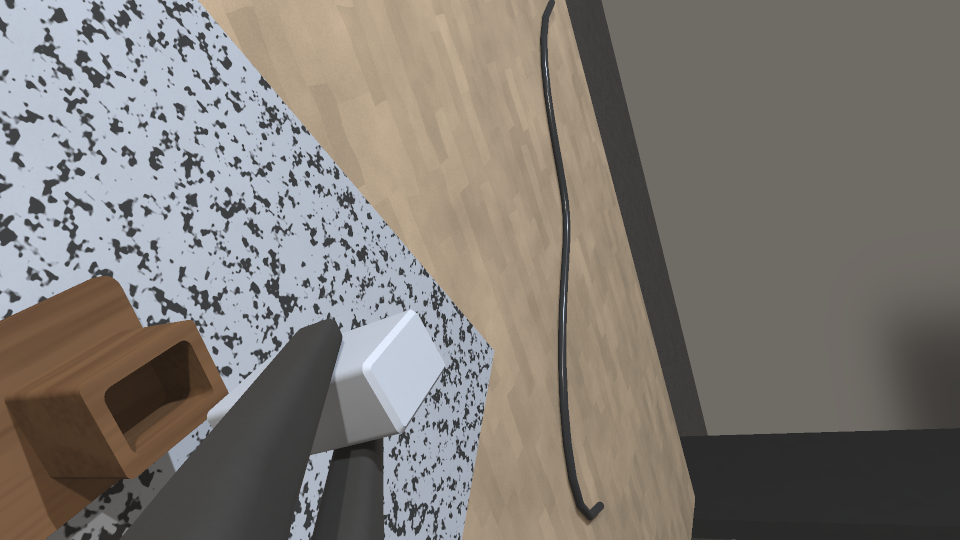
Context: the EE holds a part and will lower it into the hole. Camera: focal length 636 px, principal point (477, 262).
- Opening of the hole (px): (163, 394)
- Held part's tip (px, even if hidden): (254, 412)
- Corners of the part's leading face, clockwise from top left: (206, 417), (267, 363), (296, 408), (240, 467)
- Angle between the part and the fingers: 66°
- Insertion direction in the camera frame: [-0.88, 0.15, 0.45]
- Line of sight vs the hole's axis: 36°
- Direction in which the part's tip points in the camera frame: [-0.84, 0.31, 0.44]
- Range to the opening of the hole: 15.7 cm
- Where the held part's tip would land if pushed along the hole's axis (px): (178, 417)

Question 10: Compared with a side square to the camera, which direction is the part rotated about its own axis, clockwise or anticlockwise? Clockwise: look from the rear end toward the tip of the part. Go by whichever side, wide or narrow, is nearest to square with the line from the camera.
Anticlockwise

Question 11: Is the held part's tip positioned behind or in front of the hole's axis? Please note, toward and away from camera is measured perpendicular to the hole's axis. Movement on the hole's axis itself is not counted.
Behind

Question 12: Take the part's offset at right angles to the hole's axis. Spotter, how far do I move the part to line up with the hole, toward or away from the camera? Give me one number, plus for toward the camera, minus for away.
+3.8 mm

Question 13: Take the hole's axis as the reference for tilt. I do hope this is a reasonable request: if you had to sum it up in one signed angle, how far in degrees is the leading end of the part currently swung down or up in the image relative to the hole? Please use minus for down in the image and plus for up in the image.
-9°

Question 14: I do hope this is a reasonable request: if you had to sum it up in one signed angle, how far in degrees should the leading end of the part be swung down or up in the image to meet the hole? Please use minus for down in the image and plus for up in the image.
+9°

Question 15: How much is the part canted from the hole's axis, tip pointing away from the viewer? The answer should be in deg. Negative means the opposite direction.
2

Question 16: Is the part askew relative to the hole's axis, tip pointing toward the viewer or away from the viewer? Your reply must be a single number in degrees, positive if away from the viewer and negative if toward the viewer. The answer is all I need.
2
